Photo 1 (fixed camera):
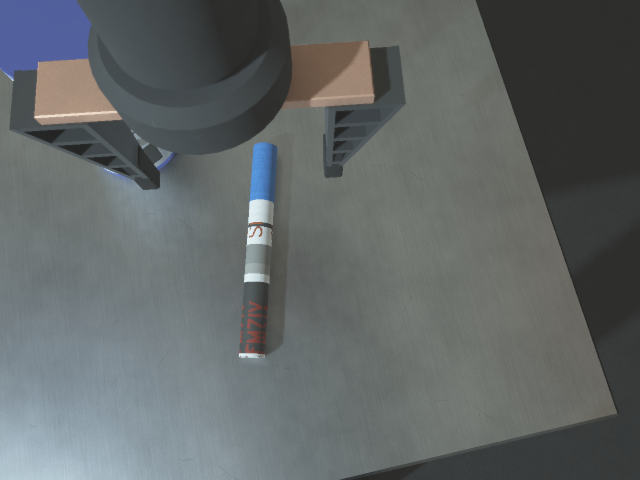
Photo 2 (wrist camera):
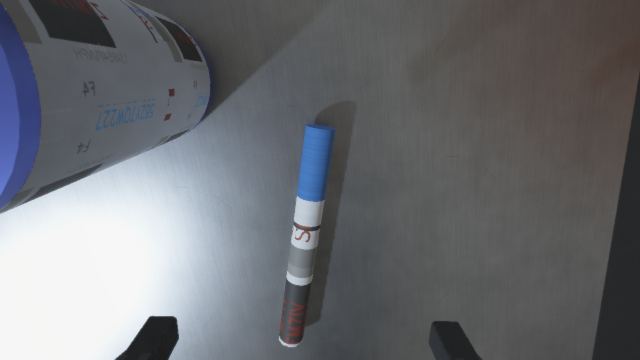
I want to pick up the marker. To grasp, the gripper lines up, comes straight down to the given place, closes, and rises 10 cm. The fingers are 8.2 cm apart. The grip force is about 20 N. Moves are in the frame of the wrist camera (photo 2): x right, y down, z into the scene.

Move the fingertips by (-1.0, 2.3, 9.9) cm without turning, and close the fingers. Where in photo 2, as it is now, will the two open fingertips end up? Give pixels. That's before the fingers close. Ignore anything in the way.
(230, 292) and (361, 295)

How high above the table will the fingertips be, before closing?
0.8 cm

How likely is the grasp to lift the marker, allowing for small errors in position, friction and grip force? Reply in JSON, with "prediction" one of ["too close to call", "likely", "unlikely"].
{"prediction": "too close to call"}
